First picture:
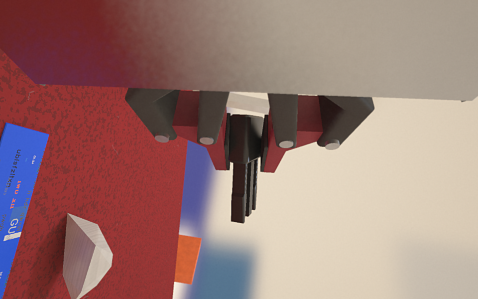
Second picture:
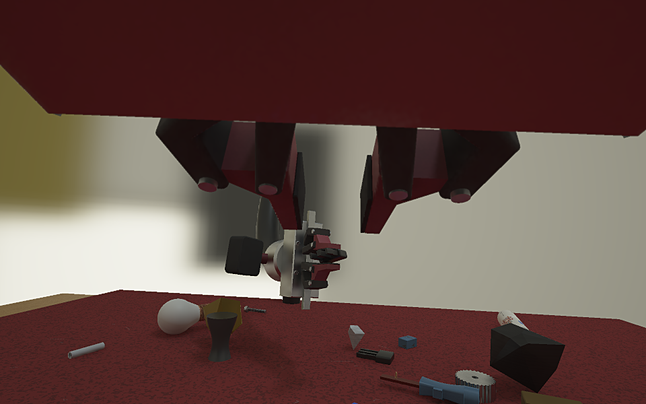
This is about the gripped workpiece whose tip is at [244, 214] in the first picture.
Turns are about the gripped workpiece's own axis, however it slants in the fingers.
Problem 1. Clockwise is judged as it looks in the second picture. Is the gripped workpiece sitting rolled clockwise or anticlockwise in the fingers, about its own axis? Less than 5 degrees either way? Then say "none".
Anticlockwise
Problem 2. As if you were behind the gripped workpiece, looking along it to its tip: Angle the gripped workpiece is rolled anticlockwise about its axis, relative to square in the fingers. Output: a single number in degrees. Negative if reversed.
-17
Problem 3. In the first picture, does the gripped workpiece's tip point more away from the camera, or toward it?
Away
